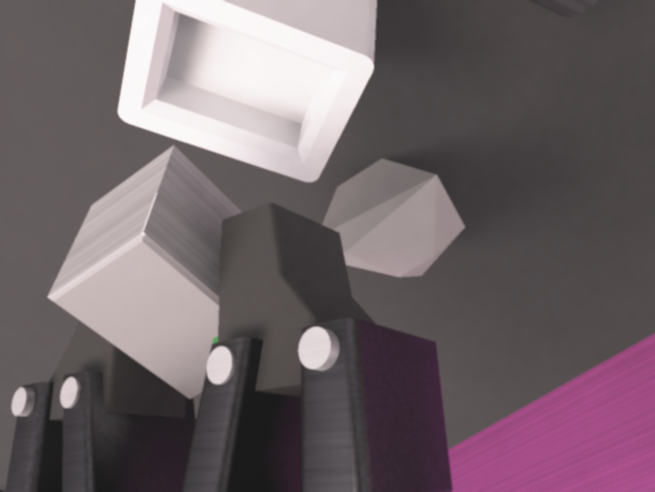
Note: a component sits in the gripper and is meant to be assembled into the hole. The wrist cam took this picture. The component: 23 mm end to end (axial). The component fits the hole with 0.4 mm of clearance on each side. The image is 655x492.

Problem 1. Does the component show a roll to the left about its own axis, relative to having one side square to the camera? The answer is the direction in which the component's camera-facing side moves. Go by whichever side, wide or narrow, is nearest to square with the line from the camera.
no
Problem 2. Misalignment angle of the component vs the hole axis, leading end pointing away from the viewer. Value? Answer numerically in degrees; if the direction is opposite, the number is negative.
+10.2
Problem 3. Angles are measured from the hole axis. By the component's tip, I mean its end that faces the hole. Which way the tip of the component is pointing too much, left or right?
It points too much to the left.
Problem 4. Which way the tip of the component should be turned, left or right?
It should be turned to the right.
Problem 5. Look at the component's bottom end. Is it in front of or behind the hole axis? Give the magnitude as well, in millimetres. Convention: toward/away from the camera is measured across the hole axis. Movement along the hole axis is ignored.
behind, 12.3 mm
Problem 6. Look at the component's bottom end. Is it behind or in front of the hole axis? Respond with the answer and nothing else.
behind
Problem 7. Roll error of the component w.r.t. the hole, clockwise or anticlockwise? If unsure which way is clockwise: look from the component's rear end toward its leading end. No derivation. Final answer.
clockwise
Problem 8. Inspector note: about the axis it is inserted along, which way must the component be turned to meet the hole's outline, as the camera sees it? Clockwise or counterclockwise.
counterclockwise
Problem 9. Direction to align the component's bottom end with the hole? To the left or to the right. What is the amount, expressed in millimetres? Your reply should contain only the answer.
right, 0.9 mm
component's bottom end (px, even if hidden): [193, 229]
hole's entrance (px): [239, 91]
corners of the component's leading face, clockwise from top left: [99, 203], [174, 148], [282, 253], [209, 297]
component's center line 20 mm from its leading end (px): [172, 314]
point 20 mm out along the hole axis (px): [218, 164]
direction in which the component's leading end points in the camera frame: [-0.01, -0.62, 0.79]
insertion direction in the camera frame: [0.07, -0.73, 0.68]
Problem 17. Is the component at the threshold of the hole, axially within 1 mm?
no
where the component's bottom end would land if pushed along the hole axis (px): [220, 139]
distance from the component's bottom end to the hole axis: 12.3 mm
